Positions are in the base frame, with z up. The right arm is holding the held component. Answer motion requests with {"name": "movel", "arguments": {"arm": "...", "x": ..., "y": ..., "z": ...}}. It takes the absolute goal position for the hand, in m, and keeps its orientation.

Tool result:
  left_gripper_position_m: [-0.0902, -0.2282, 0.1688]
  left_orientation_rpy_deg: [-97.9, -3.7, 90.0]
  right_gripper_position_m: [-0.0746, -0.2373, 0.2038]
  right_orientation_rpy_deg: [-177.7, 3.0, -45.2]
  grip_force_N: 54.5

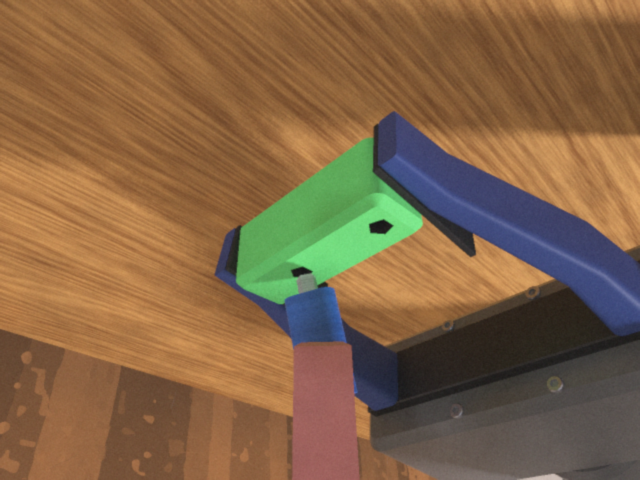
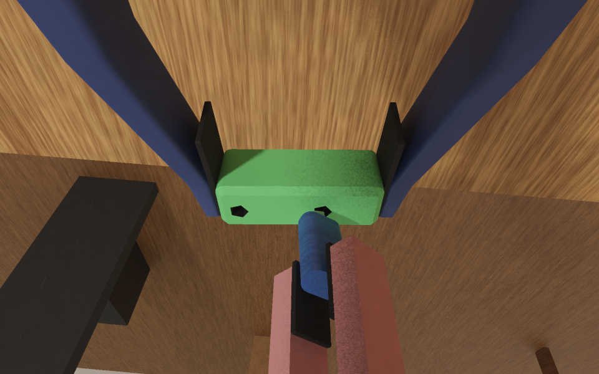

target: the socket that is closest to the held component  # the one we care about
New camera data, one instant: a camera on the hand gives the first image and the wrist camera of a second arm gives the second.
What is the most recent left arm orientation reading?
[-97.9, -3.7, 90.0]
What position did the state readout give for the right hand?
[-0.0746, -0.2373, 0.2038]
